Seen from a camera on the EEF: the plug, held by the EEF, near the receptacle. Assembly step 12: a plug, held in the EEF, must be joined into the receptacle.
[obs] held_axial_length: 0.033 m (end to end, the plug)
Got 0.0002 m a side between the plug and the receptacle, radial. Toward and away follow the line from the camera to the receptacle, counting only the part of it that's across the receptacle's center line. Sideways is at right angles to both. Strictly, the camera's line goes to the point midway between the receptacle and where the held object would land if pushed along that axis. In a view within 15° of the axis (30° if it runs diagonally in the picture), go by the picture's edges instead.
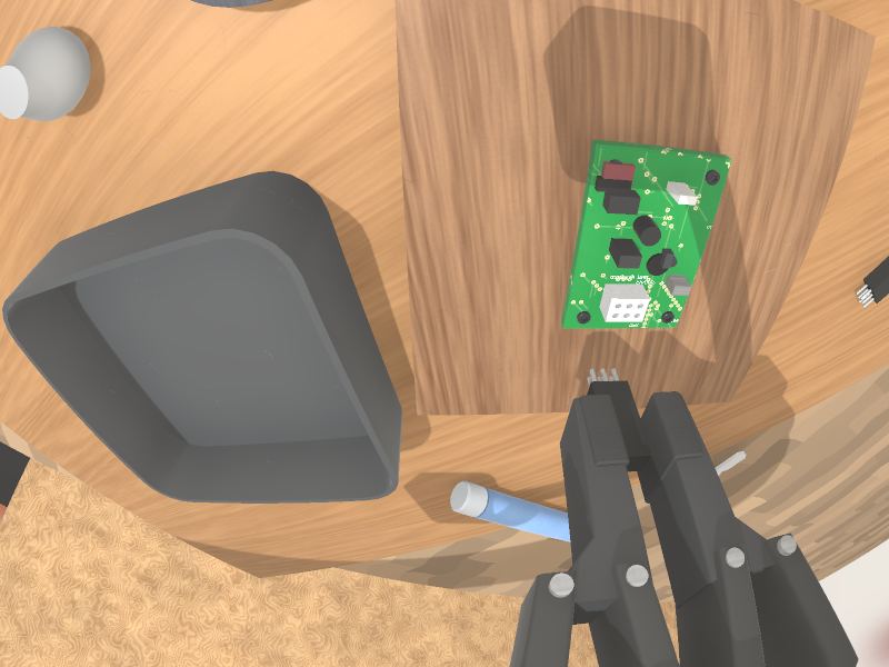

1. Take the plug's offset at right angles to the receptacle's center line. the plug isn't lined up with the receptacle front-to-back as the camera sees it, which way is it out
back, away from the camera
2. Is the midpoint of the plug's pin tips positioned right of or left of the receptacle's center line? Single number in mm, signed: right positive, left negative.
-14.2
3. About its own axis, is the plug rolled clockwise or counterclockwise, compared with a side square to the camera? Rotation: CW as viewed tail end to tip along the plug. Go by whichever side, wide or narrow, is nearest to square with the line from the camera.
clockwise
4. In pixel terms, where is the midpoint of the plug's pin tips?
(601, 374)
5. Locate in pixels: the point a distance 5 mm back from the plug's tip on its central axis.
(605, 386)
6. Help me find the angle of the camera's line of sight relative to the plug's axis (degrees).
50
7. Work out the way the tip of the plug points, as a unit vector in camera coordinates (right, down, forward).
[0.00, -0.65, 0.76]
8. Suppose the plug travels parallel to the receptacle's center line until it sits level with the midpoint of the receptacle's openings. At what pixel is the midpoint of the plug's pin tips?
(597, 361)
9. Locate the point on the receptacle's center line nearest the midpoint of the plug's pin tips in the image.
(633, 323)
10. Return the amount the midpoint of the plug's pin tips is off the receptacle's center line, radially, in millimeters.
21.0
